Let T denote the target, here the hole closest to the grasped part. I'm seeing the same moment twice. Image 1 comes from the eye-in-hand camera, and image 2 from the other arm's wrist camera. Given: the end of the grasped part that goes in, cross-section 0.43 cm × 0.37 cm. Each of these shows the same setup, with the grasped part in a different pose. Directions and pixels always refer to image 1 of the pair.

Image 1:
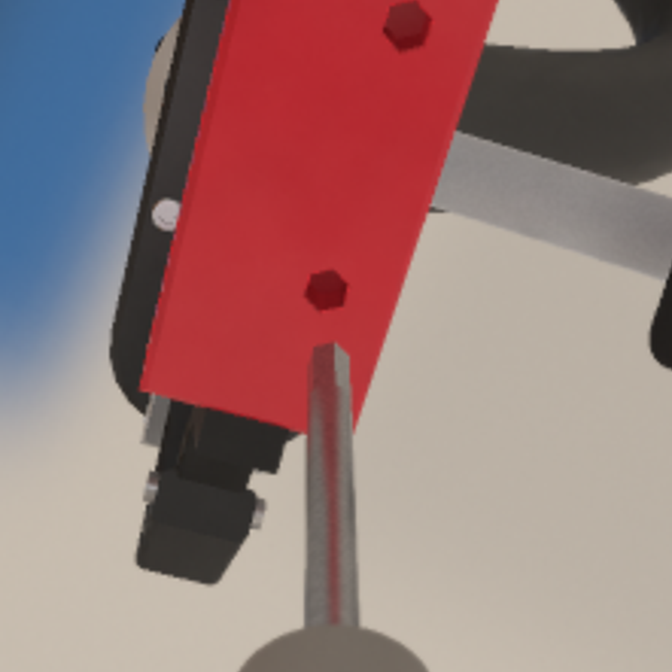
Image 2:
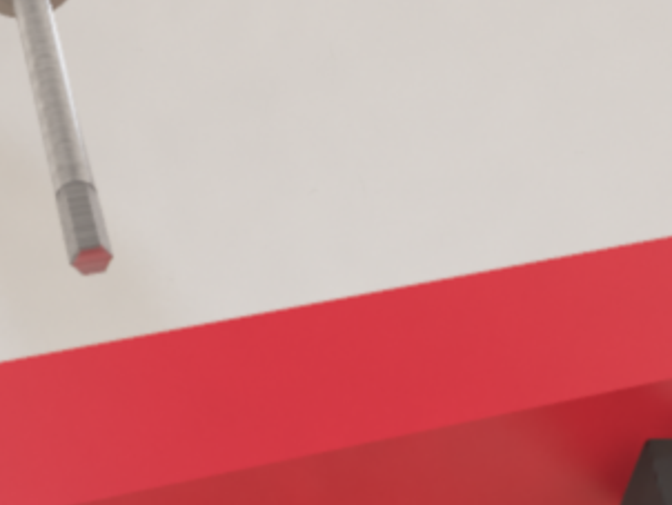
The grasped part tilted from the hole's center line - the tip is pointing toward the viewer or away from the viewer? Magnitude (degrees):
0°
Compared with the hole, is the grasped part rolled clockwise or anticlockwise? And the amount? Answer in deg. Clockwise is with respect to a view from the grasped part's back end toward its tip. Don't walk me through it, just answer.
0°
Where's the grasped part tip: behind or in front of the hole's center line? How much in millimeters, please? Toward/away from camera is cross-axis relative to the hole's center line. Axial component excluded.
0.0 mm
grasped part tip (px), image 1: (328, 360)
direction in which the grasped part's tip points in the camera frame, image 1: [-0.02, -0.61, 0.79]

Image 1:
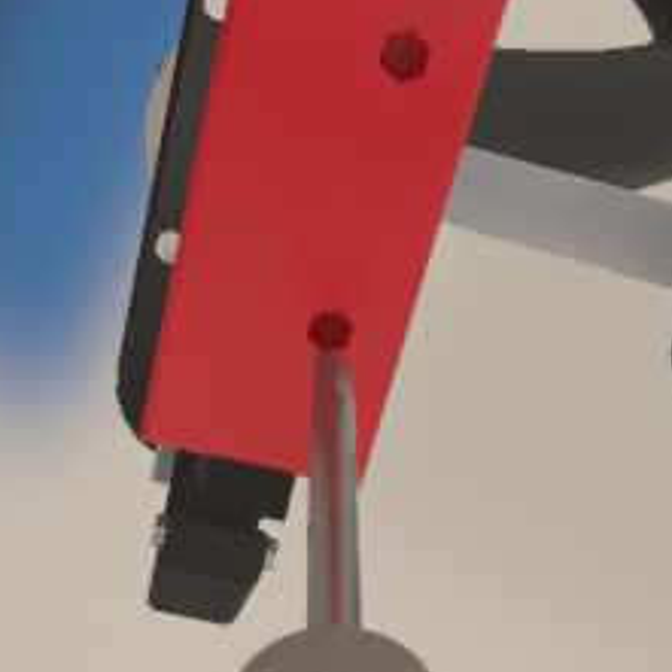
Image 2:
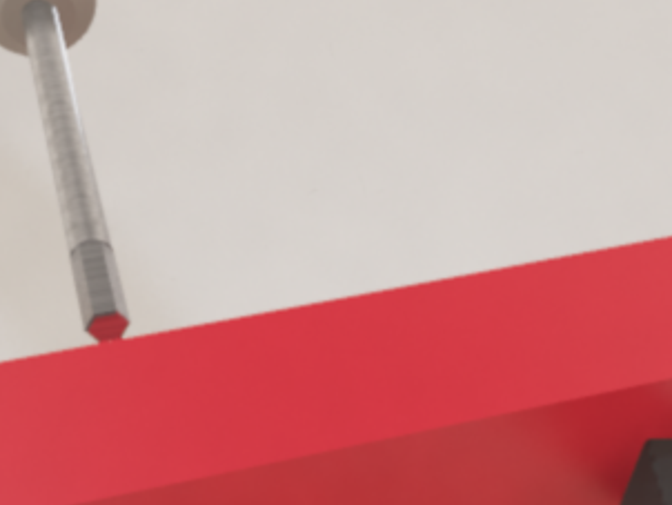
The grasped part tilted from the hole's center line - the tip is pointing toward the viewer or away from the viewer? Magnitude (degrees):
0°
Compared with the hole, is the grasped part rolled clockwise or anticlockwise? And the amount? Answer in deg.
0°
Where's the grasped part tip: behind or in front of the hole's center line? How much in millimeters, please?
0.0 mm
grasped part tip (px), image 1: (331, 367)
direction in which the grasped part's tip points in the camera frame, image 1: [-0.02, -0.60, 0.80]

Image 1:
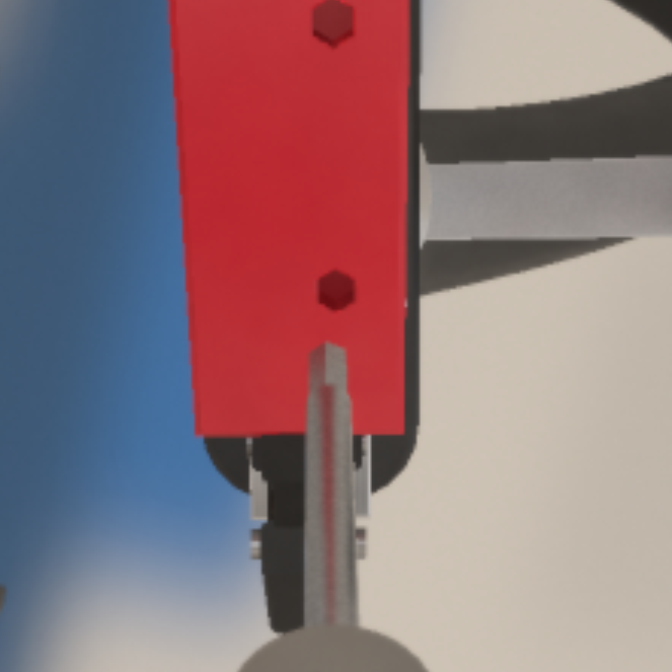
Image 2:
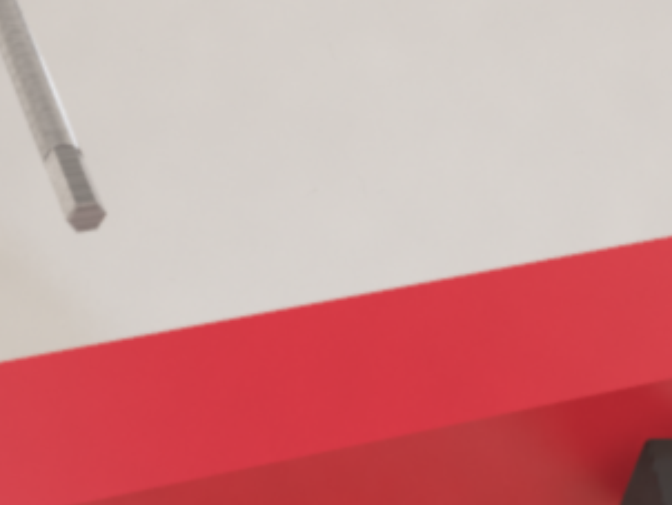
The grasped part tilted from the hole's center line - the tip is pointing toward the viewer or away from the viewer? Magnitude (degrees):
6° toward
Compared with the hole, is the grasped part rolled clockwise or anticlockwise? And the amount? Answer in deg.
6° anticlockwise
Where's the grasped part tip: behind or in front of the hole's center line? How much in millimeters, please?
0.5 mm in front
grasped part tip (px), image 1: (328, 360)
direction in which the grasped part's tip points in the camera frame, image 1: [-0.02, -0.61, 0.79]

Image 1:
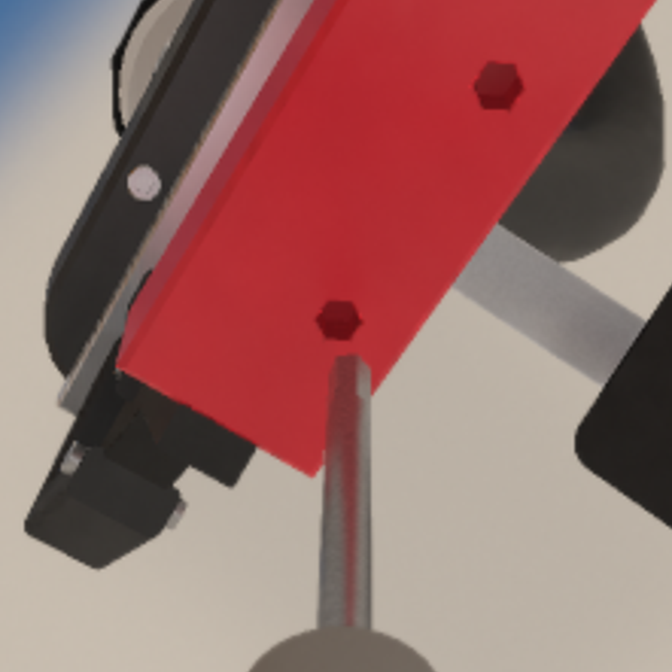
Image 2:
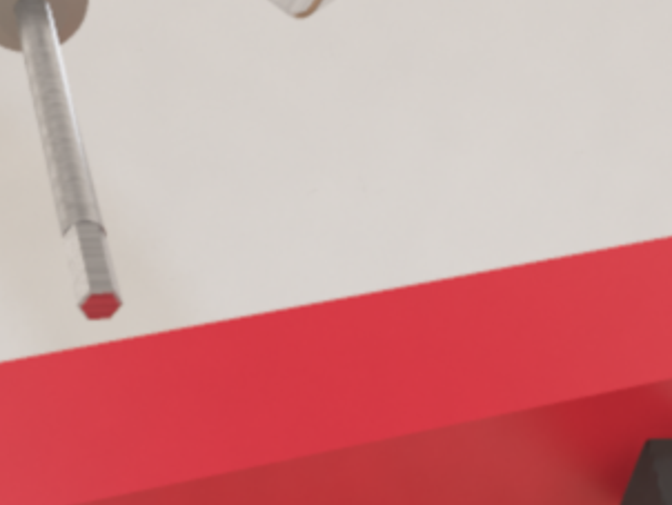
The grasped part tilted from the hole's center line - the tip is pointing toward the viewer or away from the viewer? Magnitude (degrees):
1° away
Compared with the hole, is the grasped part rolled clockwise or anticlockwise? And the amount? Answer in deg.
11° anticlockwise
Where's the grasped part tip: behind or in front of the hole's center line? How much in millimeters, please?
1.0 mm behind
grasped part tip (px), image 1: (349, 371)
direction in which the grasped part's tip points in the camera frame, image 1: [0.01, -0.60, 0.80]

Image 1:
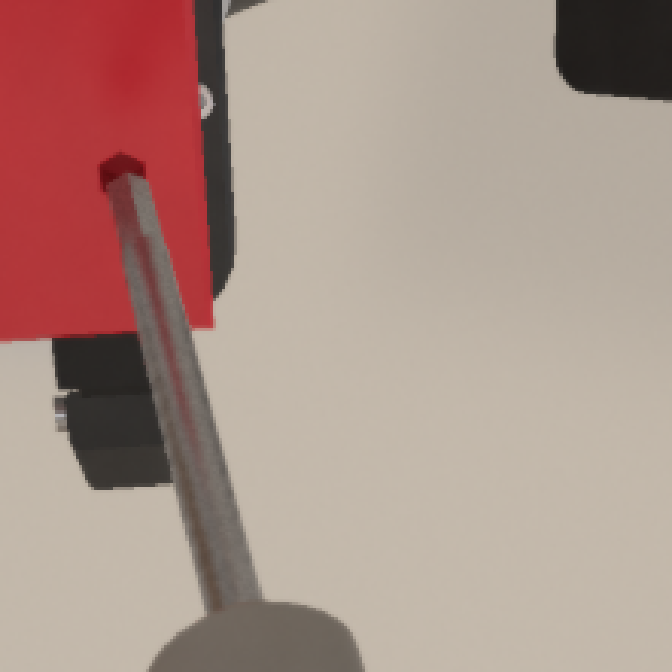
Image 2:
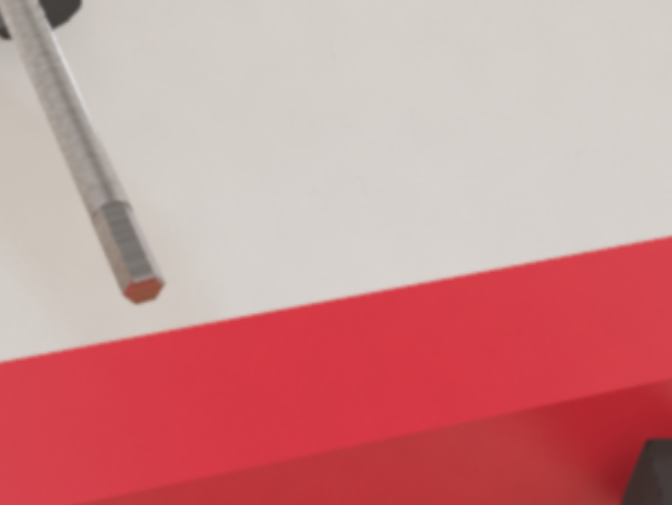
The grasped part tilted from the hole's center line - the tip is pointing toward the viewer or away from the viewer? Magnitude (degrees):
7° toward
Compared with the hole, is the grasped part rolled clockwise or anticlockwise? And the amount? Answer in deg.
0°
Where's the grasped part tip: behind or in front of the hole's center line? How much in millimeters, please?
4.1 mm in front
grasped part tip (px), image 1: (128, 191)
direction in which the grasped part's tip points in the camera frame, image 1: [-0.23, -0.77, 0.59]

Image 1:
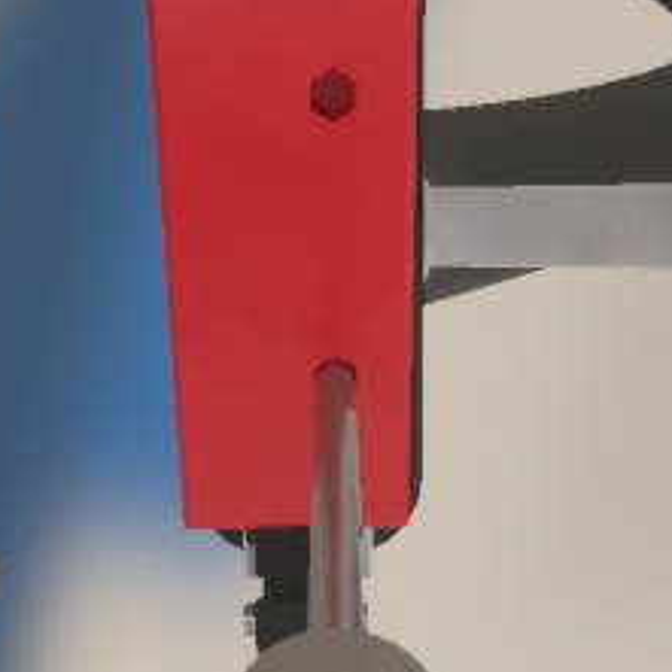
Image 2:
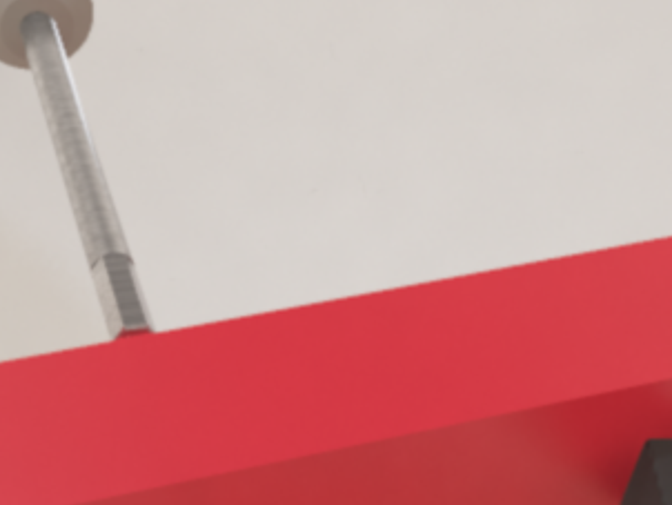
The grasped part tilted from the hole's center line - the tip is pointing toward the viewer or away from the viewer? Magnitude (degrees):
2° toward
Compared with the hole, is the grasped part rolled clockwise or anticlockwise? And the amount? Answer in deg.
7° anticlockwise
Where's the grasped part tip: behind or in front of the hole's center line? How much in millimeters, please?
2.2 mm in front
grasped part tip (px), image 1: (335, 382)
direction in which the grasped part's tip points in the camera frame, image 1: [-0.01, -0.58, 0.81]
